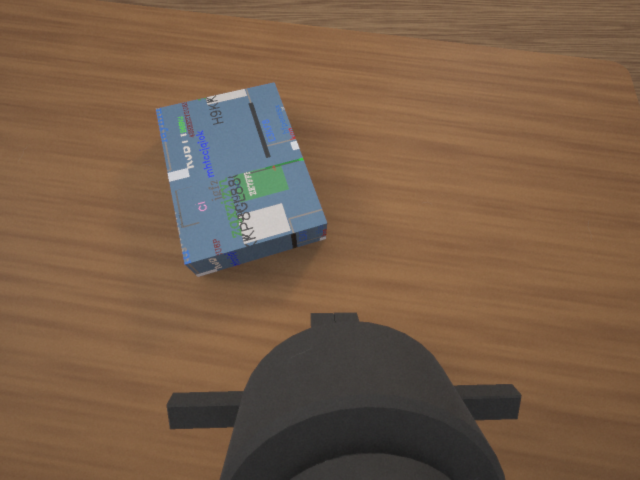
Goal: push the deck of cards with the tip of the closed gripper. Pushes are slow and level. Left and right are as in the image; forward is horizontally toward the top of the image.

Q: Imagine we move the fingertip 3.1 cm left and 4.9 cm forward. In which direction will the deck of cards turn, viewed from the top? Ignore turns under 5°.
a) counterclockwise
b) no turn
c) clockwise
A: b

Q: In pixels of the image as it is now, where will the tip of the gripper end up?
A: (272, 223)

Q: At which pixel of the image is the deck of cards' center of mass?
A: (239, 172)

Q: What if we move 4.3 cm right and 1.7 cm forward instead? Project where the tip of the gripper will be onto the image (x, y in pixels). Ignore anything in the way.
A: (422, 285)

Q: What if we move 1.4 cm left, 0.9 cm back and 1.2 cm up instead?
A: (302, 338)

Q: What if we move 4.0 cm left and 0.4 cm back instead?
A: (243, 331)
